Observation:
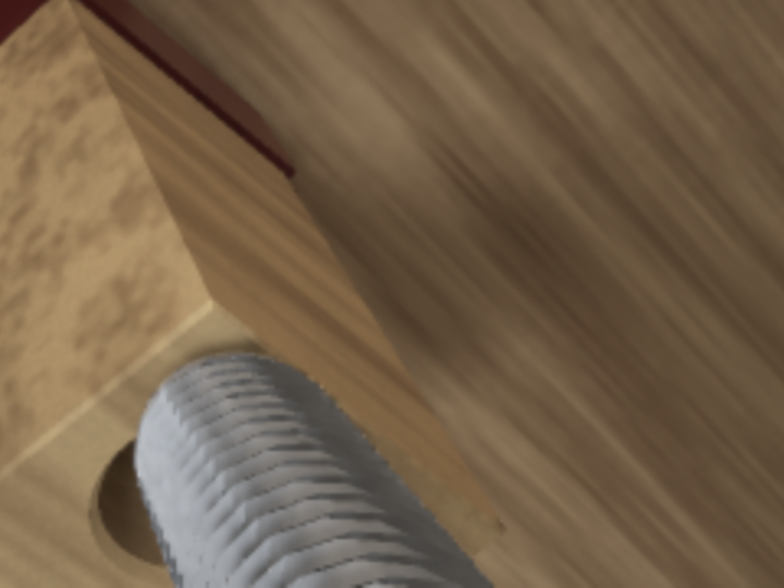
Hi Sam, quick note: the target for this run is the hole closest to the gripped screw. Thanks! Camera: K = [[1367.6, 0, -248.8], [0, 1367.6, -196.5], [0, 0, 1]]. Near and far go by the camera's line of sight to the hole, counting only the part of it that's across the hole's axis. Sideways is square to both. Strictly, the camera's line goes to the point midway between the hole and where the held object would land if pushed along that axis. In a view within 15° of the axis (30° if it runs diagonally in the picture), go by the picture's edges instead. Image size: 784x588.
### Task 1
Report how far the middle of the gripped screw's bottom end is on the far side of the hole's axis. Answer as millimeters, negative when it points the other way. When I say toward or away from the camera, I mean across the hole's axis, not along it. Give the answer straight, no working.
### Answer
-12.3
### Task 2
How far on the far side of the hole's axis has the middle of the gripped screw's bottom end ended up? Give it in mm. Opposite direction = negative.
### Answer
-12.3
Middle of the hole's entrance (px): (208, 502)
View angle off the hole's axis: 51°
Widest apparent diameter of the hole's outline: 216 px
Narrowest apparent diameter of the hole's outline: 155 px
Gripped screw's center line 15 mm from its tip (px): (280, 525)
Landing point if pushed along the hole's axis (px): (216, 401)
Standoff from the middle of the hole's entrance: 6.9 mm
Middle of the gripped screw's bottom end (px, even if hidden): (241, 458)
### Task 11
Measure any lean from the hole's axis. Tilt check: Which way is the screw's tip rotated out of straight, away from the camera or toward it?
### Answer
The tip is rotated 29° away from the camera.
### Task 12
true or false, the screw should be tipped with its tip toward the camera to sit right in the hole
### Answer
true
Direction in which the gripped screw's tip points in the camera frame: [0.14, 0.11, 0.98]
